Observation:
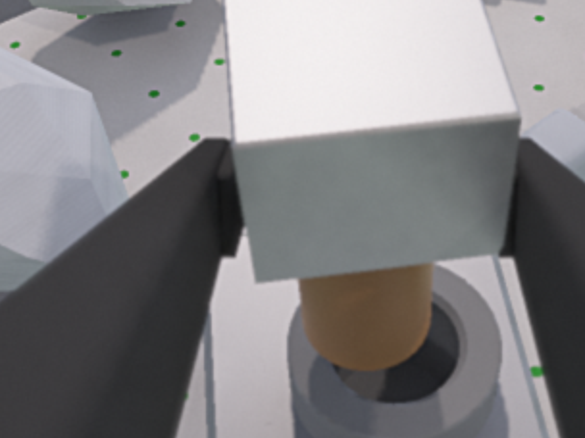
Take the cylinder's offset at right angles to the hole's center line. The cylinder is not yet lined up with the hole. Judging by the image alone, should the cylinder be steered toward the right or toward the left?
Toward the right
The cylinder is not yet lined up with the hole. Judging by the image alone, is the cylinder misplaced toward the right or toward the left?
Toward the left
